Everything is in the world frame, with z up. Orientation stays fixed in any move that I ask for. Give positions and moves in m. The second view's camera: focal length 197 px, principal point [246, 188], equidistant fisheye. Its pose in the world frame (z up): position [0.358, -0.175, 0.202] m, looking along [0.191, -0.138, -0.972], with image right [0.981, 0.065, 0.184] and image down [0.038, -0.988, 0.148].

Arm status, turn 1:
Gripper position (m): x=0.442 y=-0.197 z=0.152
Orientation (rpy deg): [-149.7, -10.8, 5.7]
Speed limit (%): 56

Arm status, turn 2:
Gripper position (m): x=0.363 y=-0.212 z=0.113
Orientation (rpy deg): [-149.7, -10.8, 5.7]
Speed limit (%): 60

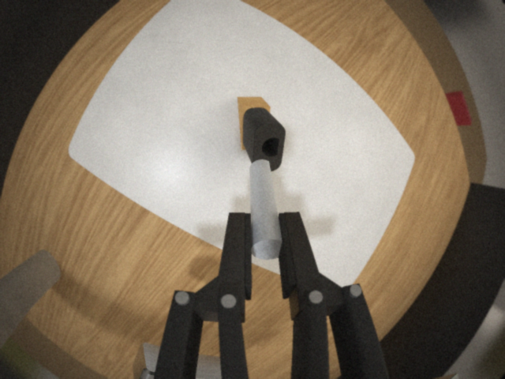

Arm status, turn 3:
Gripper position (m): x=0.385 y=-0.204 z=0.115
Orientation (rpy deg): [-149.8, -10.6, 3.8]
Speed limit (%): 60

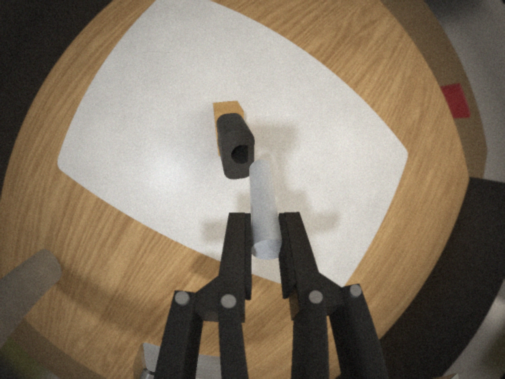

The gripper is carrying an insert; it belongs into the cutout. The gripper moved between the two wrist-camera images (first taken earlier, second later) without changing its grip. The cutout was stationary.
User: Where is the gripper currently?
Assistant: x=0.385 y=-0.204 z=0.115

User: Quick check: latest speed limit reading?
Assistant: 60%

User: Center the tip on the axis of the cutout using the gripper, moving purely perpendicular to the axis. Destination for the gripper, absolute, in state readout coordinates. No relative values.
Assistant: x=0.376 y=-0.206 z=0.115

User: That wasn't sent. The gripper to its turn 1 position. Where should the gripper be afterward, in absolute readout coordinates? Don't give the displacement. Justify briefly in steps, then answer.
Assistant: Now at x=0.385 y=-0.204 z=0.115
Move by x=0.057 y=0.007 z=0.037
x: 0.385 + 0.057 = 0.442
y: -0.204 + 0.007 = -0.197
z: 0.115 + 0.037 = 0.152
Final answer: x=0.442 y=-0.197 z=0.152
